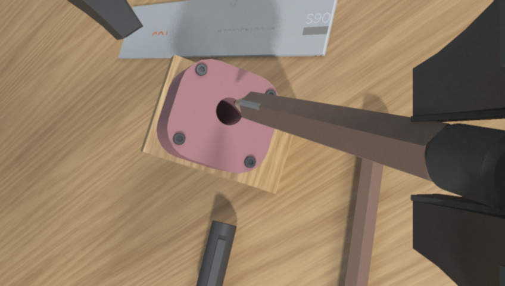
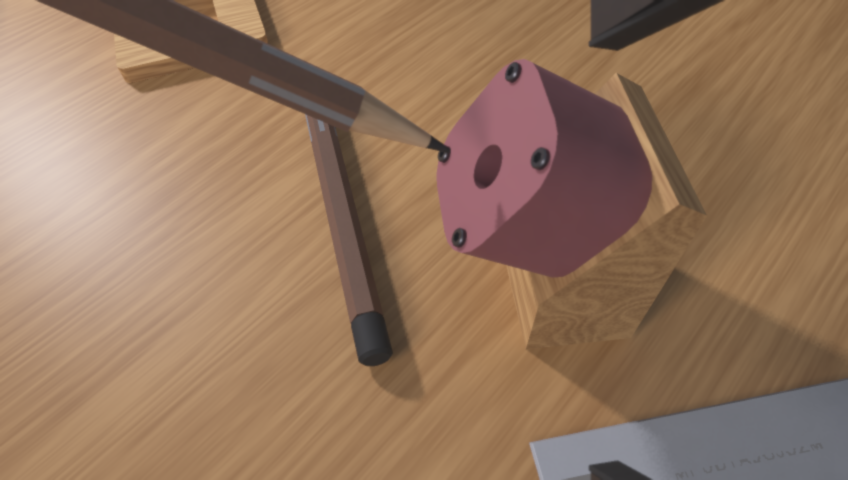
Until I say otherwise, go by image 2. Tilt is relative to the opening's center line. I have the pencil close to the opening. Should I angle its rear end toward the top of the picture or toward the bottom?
Bottom
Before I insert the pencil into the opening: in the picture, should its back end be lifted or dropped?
Dropped
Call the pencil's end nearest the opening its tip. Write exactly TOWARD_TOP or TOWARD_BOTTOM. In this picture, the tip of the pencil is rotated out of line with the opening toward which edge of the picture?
TOWARD_BOTTOM
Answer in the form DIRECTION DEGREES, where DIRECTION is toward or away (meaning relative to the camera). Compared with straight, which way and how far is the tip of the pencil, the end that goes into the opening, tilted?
toward 7
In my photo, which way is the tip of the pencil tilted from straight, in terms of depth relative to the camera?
Toward the camera
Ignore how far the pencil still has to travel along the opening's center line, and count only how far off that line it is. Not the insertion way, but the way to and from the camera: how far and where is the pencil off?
3 mm too close to the camera
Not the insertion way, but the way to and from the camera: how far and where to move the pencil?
3 mm farther from the camera
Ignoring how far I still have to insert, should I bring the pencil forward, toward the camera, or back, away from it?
I should bring it back.
